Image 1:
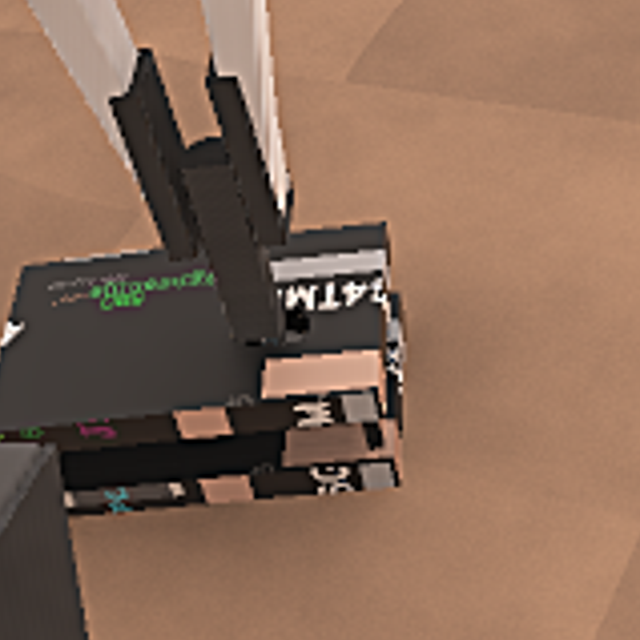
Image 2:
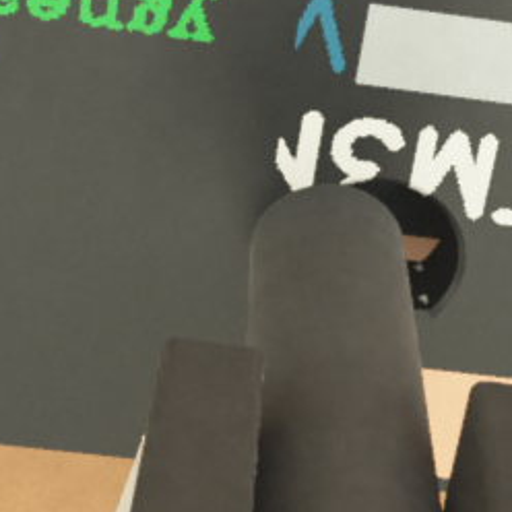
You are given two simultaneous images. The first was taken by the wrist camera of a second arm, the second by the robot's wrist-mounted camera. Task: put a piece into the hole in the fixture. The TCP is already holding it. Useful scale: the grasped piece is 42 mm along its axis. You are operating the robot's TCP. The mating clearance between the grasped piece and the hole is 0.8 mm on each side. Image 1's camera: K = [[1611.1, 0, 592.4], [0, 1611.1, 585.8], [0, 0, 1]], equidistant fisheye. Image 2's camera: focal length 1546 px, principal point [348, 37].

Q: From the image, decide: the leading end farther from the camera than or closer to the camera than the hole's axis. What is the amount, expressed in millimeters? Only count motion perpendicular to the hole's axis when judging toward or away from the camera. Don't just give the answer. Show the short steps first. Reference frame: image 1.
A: Image 1: leading end at [258, 328], hole at [276, 328]
Image 2: leading end at [326, 251], hole at [372, 260]
Let g be the gap along the axis, d the offset away from image 1's camera, and s the offset to the right in image 1
s ≈ -3.1 mm
In image 1 it looks 0.9 mm out along the axis: 0.74 g + 0.67 d = 0.9
In image 2 it looks -1.0 mm out along the axis: 0.52 g - 0.86 d - 0.01 s = -1.0
Solving: g = 0.1 mm, d = 1.2 mm
Answer: 1.2 mm farther
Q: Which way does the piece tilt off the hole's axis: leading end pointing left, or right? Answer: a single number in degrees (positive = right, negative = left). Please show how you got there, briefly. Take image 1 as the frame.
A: Leading end at [258, 328]
30 mm back along its center line: [224, 209]
If it were straight, that would be at [224, 209]
The difference has a component of 0.0 px left
At about 5.61 px/mm, that's 0.0 / 5.61 = 0.0 mm
Its back end leans asin(0.0 / 30) = 0° that way
Answer: 0
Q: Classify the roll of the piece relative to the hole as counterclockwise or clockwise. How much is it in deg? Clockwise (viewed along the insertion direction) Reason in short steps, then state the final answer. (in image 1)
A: Across its leading end, its midline runs from [231, 331] to [286, 325]
Matched to the hole, that would run from [231, 331] to [286, 325]
So it's rolled about 0°
Answer: 0 degrees
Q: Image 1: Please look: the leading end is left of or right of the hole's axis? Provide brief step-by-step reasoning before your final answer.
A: Leading end at [258, 328], hole at [276, 328]
Gap along the axis ≈ 0.1 mm
Pushed straight in, it lands at [259, 328]
Its miss has a component of 16.4 px left
Scale that way ≈ 5.23 px/mm
Offset = 16.4 / 5.23 = 3.1 mm
Answer: Left
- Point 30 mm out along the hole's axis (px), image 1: [242, 209]
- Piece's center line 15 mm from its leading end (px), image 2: [333, 376]
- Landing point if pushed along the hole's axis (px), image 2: [326, 250]
